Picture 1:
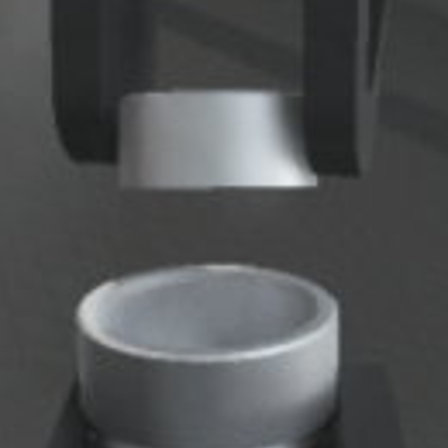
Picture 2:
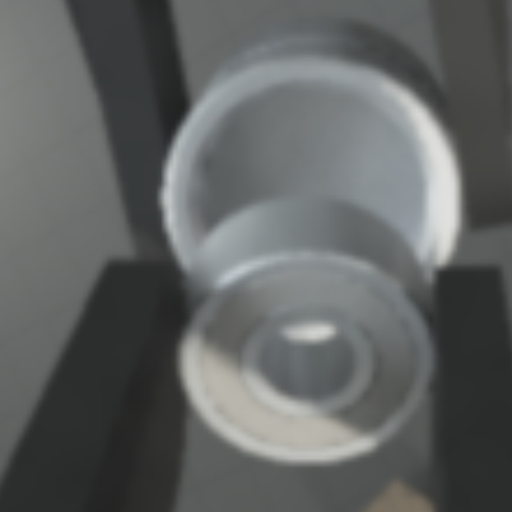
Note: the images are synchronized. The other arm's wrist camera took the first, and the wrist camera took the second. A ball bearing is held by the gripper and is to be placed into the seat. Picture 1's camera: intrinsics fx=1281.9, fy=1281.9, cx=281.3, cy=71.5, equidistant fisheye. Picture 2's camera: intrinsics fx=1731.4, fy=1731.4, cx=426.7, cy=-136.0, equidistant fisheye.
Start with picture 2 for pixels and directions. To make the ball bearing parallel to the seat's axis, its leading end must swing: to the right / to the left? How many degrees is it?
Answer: 6° right

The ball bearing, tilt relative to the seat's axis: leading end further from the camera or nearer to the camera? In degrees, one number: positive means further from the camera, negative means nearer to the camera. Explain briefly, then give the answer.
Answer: Leading end at [306, 301]
10 mm back along its center line: [308, 375]
If it were straight, that would be at [299, 343]
The difference has a component of 31.3 px further from the camera
At about 12.9 px/mm, that's 31.3 / 12.9 = 2.4 mm
Its tail end leans asin(2.4 / 10) = 14° that way, so its leading end points nearer to the camera
Answer: -14

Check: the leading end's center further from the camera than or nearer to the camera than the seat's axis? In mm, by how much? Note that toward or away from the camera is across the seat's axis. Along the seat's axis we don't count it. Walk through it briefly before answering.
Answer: Picture 2: leading end at [306, 301], seat at [312, 203]
Picture 1: leading end at [217, 186], seat at [207, 306]
Let g be the gap along the axis, d the offset away from picture 2's camera, and s the offset to the right in picture 2
s ≈ 1.0 mm
In picture 2 it looks 7.6 mm out along the axis: 0.26 g + 0.97 d - 0.01 s = 7.6
In picture 1 it looks 11.4 mm out along the axis: 0.93 g + 0.32 d + 0.15 s = 11.4
Solving: g = 10.4 mm, d = 5.1 mm
Answer: 5.1 mm further
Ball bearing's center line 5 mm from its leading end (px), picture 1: [217, 134]
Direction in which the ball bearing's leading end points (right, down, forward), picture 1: [0.01, 1.00, -0.09]
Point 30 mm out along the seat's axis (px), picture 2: [288, 317]
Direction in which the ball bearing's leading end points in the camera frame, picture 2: [-0.07, -0.31, 0.95]
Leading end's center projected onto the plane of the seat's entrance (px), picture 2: [313, 263]
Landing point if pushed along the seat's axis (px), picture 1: [219, 287]

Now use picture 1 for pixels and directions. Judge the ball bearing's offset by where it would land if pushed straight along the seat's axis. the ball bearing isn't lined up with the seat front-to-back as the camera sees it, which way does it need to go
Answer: forward, toward the camera

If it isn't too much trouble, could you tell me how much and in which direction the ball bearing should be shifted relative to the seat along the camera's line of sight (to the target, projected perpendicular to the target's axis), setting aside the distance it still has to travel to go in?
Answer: 5.1 mm toward the camera
